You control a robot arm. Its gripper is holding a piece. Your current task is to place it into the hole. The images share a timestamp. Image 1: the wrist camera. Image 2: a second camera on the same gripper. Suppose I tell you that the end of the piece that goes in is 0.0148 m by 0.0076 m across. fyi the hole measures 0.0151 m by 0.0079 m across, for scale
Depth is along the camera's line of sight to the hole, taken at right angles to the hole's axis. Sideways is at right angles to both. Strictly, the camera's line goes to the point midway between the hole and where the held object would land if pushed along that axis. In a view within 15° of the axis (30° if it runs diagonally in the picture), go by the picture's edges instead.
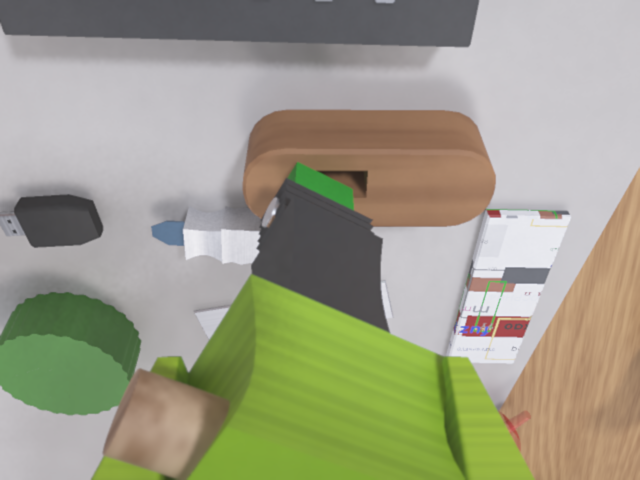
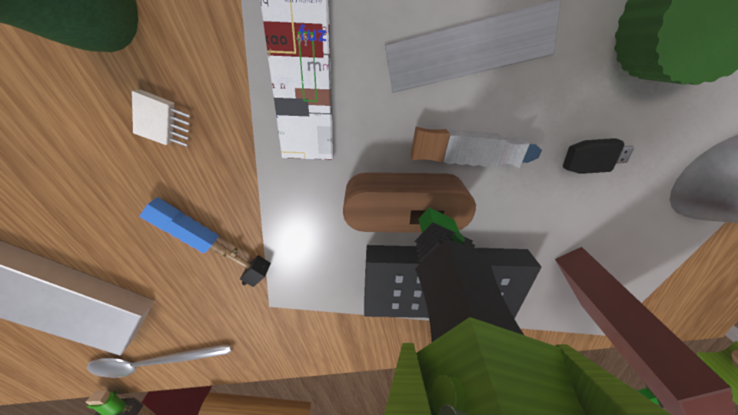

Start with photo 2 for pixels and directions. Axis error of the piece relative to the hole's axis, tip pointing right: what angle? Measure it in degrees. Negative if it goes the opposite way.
+2
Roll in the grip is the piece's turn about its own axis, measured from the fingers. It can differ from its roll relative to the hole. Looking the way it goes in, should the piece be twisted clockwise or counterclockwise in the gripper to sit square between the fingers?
It should be twisted counterclockwise in the gripper.
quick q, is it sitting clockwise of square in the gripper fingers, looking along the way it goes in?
yes
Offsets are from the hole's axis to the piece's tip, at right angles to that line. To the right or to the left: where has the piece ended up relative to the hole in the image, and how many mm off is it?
To the right, 3.9 mm
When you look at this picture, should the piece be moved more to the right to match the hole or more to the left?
left
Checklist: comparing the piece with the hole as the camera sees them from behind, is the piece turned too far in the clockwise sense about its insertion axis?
Yes
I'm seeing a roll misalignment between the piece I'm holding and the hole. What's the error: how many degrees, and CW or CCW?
29° CW
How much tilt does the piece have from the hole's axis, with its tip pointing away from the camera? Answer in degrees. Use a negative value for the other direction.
-6
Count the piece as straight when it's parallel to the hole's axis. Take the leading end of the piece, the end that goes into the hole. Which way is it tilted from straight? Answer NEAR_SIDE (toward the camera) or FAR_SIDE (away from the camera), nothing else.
NEAR_SIDE
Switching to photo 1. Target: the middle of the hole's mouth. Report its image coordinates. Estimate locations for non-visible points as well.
[335, 184]
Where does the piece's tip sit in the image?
[317, 186]
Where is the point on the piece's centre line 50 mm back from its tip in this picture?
[314, 336]
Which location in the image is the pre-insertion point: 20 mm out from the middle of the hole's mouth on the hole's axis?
[337, 240]
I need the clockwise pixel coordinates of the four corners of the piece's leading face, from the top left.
[298, 161], [350, 187], [335, 210], [283, 185]
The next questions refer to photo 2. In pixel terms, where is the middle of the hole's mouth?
[426, 217]
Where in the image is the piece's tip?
[436, 218]
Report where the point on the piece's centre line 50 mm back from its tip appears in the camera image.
[471, 324]
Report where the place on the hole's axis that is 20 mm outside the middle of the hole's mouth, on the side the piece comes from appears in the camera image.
[436, 246]
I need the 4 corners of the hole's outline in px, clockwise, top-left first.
[411, 210], [444, 210], [441, 224], [409, 224]
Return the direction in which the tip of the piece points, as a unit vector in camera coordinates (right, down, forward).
[-0.01, -0.61, 0.79]
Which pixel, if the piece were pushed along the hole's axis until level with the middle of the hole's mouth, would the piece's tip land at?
[435, 217]
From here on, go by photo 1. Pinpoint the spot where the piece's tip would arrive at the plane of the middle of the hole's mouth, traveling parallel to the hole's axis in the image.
[317, 184]
